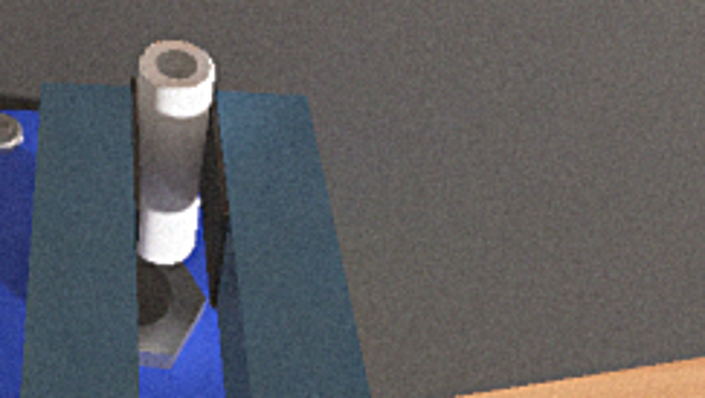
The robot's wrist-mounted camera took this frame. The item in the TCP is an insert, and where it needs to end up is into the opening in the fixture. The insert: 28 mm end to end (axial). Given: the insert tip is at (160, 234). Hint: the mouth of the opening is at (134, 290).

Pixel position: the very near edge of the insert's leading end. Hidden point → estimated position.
(154, 261)
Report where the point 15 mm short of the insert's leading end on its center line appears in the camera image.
(168, 147)
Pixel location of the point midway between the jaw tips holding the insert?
(168, 126)
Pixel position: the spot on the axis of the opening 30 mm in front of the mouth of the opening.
(172, 127)
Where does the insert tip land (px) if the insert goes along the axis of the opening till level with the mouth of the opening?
(149, 280)
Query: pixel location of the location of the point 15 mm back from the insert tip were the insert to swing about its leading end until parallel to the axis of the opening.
(180, 152)
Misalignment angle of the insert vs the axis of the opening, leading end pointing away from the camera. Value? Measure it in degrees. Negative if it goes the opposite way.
-1
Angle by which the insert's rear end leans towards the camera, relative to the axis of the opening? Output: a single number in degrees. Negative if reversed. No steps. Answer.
-1
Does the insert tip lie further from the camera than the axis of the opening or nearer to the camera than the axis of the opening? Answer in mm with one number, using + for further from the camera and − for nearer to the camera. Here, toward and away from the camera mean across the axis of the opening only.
2
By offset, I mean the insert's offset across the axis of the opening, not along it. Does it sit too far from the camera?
Yes.
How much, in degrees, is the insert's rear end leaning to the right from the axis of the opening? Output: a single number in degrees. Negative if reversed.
-5
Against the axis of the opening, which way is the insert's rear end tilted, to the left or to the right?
left
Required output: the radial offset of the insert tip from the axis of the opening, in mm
3
